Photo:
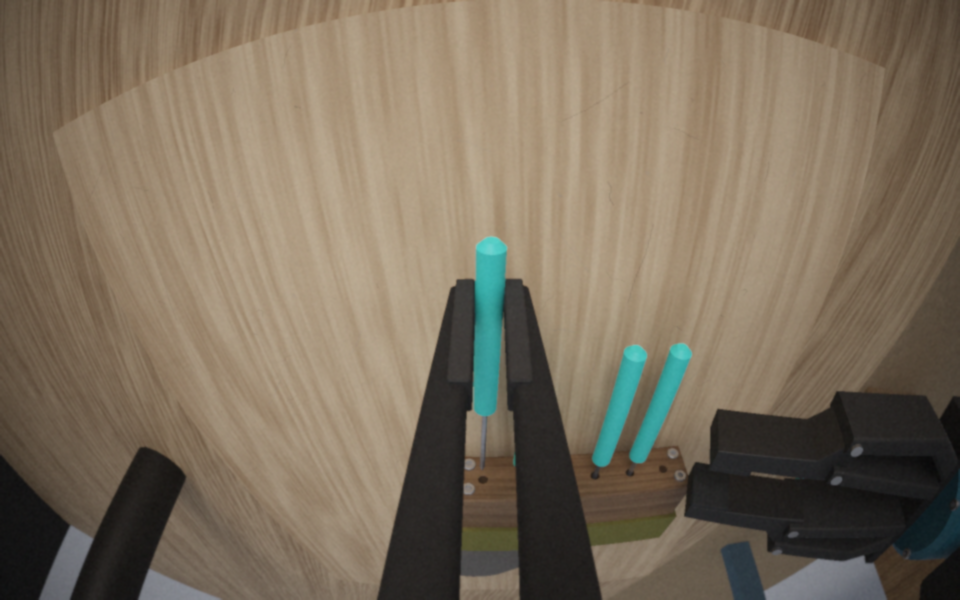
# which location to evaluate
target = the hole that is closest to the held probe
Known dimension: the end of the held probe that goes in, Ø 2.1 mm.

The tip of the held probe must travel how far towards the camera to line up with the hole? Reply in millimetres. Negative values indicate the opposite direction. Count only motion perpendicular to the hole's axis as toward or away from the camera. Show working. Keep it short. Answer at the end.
Tip at (482, 470), hole at (482, 479)
Gap along the axis ≈ 11.6 mm
Pushed straight in, it lands at (482, 483)
Its miss has a component of 4.3 px nearer to the camera
Scale that way ≈ 1.93 px/mm
Offset = 4.3 / 1.93 = 2.2 mm
So: -2.2
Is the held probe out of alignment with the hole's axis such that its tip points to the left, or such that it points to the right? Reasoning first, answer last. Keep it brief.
Tip at (482, 470)
50 mm back along its center line: (485, 390)
If it were straight, that would be at (479, 390)
The difference has a component of 5.8 px to the right
At about 3.08 px/mm, that's 5.8 / 3.08 = 1.9 mm
Its tail end leans asin(1.9 / 50) = 2° that way, so its tip points to the left
So: Left
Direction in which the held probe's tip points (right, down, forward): [-0.02, 0.82, 0.58]
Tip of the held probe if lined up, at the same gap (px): (482, 465)
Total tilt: 2°
